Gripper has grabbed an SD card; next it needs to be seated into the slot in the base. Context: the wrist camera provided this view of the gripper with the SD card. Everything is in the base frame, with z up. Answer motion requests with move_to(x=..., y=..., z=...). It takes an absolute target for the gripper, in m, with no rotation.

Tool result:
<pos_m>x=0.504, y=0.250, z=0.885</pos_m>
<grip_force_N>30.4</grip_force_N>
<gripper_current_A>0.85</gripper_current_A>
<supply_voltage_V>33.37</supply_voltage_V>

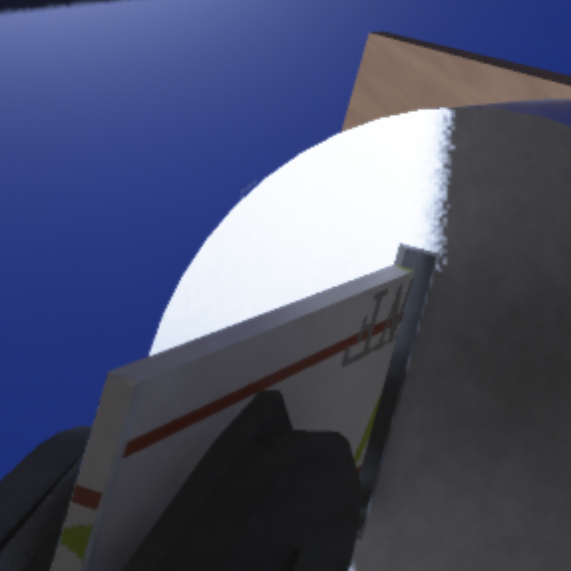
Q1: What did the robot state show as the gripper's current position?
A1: x=0.504, y=0.250, z=0.885
